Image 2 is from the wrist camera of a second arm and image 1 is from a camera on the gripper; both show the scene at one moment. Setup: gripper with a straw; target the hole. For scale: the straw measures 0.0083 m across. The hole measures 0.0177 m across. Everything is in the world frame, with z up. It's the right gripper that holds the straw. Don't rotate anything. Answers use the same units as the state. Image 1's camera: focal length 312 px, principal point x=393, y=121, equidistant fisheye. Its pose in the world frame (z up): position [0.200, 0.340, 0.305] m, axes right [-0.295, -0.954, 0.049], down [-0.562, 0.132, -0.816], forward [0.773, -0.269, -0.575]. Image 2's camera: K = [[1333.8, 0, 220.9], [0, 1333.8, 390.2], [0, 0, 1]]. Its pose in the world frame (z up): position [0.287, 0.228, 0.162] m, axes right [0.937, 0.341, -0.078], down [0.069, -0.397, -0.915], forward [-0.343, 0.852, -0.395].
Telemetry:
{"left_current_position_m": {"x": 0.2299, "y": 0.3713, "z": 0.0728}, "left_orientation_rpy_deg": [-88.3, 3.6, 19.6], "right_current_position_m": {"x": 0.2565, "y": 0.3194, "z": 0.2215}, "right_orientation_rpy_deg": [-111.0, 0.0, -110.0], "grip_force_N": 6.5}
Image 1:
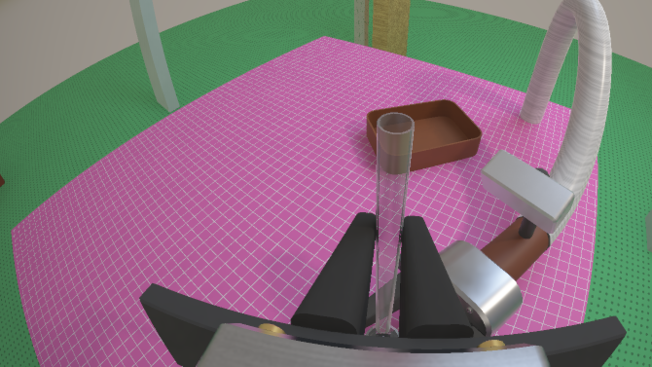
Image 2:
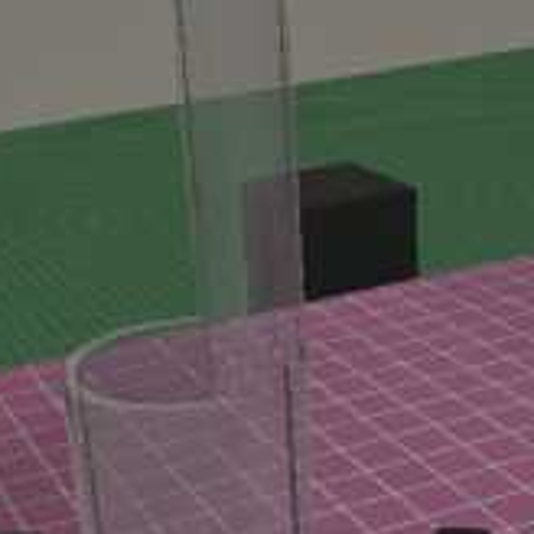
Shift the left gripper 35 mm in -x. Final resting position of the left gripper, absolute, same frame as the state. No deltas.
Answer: {"x": 0.1949, "y": 0.3713, "z": 0.0728}
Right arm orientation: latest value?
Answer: [-111.0, 0.0, -110.0]
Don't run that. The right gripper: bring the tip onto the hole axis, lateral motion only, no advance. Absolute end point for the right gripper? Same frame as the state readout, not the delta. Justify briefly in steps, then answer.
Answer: Now at {"x": 0.2565, "y": 0.3194, "z": 0.2215}
Move by {"x": -0.0072, "y": 0.0020, "z": 0.0000}
x: 0.2565 - 0.0072 = 0.2493
y: 0.3194 + 0.0020 = 0.3214
z: 0.2215 + 0.0000 = 0.2215
So: {"x": 0.2493, "y": 0.3214, "z": 0.2215}
